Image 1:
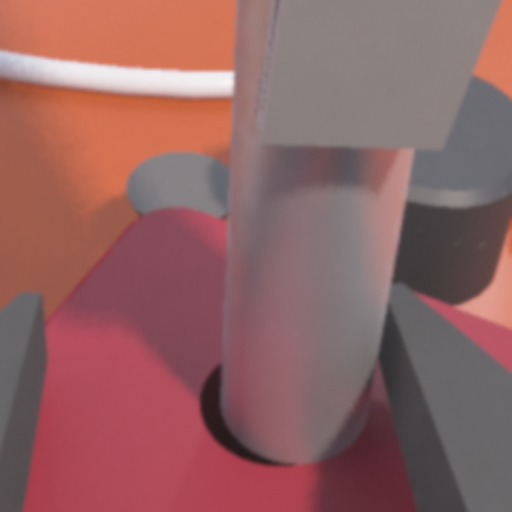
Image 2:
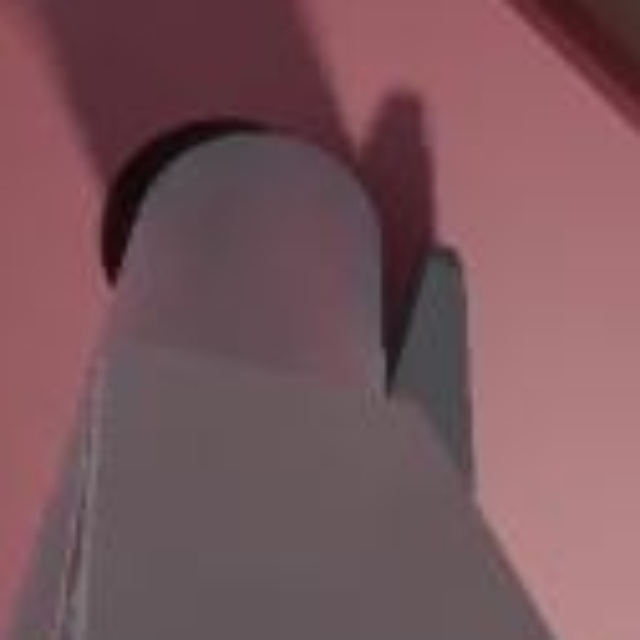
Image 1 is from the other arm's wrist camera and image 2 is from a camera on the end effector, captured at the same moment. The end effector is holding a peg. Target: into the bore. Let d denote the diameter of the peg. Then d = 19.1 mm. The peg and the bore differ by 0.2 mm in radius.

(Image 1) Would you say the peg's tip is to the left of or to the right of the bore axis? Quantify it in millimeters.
2.5 mm right
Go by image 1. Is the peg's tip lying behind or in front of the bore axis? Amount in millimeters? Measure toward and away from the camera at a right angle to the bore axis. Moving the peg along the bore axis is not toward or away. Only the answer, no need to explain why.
0.5 mm behind
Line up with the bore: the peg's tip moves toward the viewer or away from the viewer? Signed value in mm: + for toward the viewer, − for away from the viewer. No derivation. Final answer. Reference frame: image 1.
0.5
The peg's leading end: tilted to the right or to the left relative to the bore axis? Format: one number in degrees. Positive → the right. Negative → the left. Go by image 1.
1
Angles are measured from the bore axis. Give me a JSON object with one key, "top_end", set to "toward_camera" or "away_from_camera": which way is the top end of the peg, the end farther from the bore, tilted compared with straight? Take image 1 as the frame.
{"top_end": "toward_camera"}
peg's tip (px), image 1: [294, 401]
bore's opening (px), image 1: [274, 404]
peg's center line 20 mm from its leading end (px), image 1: [305, 297]
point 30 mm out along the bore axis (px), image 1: [294, 235]
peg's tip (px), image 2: [257, 250]
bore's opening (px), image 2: [224, 239]
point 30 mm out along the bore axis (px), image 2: [207, 390]
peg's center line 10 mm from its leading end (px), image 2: [249, 297]
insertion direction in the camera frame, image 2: [0.05, -0.21, 0.98]
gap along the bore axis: 0.5 mm
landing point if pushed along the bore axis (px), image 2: [257, 248]
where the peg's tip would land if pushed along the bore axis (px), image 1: [294, 404]
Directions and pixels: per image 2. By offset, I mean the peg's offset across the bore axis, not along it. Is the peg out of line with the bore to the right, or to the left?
right
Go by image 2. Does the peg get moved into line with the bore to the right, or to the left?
left
